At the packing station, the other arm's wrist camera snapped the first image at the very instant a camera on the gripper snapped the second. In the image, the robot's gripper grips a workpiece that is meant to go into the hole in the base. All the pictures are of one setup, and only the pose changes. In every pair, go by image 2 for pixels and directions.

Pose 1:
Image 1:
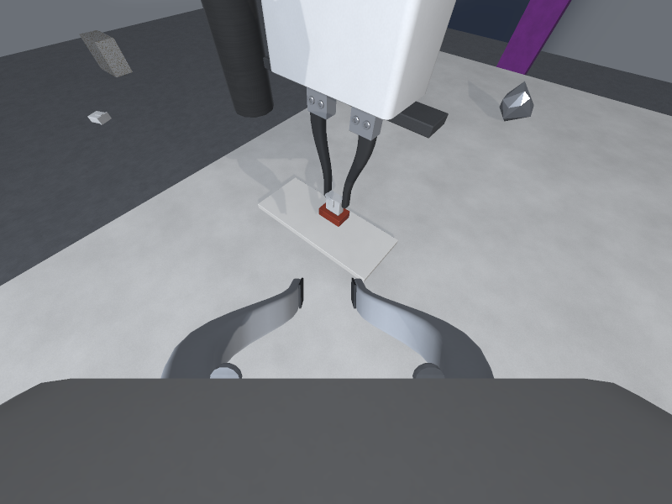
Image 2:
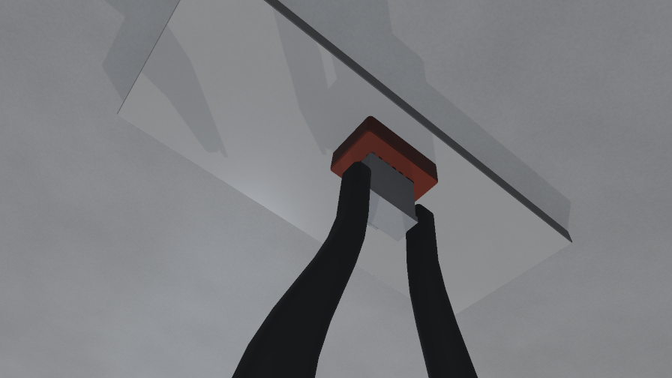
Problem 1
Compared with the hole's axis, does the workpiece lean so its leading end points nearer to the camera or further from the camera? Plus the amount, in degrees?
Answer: 0.0 degrees
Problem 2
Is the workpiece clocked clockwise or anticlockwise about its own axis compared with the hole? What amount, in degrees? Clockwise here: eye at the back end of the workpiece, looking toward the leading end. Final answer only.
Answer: 0.0 degrees
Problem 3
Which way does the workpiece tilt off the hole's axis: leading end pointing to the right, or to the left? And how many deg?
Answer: 0.0 degrees
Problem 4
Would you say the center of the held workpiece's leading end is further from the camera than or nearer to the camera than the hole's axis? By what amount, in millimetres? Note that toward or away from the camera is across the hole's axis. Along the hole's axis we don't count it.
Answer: 0 mm
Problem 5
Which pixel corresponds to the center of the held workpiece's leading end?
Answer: [384, 176]
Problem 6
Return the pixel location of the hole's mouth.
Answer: [384, 175]
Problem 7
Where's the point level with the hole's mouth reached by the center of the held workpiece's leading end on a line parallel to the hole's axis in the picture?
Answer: [384, 175]
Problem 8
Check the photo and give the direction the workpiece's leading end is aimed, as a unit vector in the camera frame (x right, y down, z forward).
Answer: [0.09, -0.60, 0.79]
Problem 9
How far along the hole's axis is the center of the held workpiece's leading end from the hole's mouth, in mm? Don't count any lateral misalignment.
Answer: 0 mm

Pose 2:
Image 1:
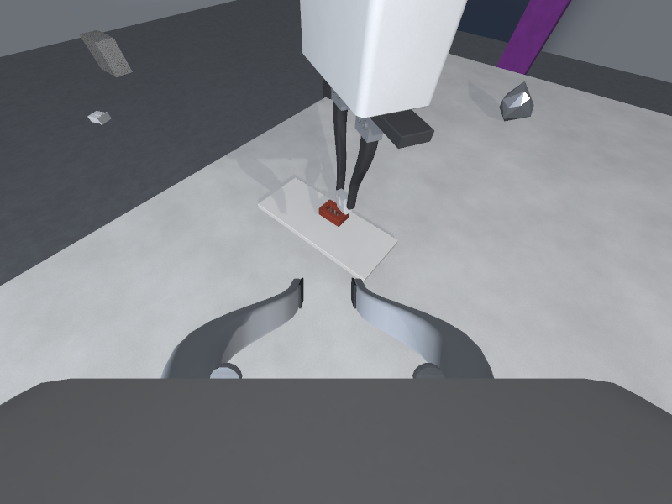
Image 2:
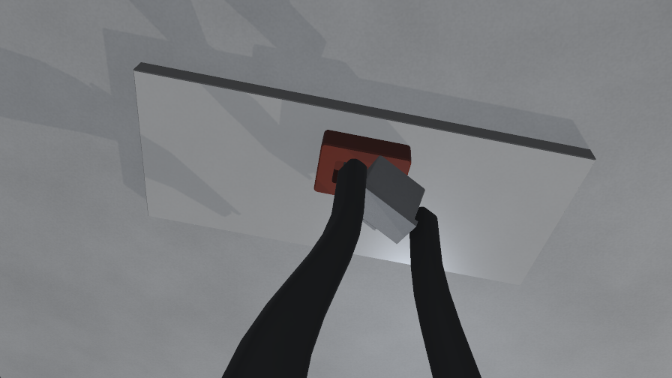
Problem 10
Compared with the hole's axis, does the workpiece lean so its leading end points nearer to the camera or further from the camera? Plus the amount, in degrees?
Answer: 3.4 degrees further
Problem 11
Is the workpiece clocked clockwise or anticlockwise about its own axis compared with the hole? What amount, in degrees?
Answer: 22.0 degrees clockwise
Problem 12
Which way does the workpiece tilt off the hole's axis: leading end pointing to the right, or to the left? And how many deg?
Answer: 14.5 degrees right
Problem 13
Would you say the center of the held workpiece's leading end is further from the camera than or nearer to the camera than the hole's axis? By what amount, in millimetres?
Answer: 2 mm nearer
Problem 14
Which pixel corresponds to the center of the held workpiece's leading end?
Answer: [395, 180]
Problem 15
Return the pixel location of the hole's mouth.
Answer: [361, 176]
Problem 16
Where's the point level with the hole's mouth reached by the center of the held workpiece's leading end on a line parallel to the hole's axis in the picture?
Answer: [395, 172]
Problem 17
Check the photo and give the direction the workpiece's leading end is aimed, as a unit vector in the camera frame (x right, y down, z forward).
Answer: [0.34, -0.52, 0.78]
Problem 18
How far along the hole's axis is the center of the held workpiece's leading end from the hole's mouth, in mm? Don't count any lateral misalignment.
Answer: 4 mm

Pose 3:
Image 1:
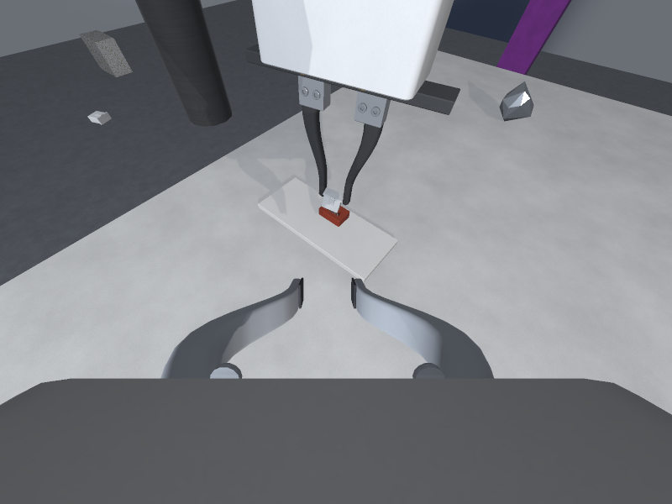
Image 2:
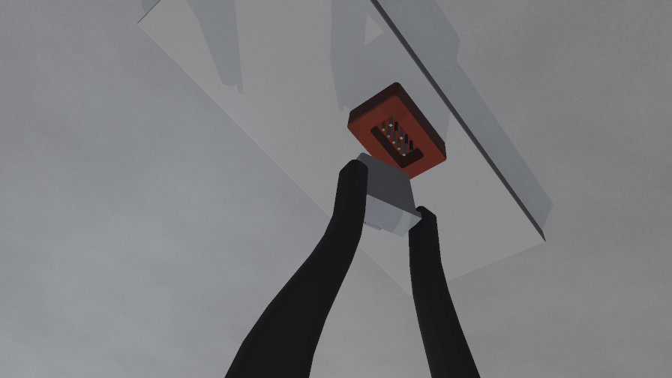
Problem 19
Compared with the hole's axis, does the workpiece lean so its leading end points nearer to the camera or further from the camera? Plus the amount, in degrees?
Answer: 5.2 degrees nearer
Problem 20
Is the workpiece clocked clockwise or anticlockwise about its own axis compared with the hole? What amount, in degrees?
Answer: 19.1 degrees anticlockwise
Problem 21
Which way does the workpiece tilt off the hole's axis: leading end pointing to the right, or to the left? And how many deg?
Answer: 7.8 degrees left
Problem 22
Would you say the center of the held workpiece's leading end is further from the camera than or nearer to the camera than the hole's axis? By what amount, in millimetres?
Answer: 4 mm further
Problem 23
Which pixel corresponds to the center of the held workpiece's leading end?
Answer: [378, 171]
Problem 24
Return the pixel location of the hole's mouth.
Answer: [397, 143]
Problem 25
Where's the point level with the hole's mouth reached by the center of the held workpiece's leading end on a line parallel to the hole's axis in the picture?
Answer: [379, 154]
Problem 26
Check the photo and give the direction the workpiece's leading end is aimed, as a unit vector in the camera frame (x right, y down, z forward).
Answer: [-0.02, -0.68, 0.73]
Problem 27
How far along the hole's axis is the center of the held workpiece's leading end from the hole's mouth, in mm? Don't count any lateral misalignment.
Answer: 8 mm
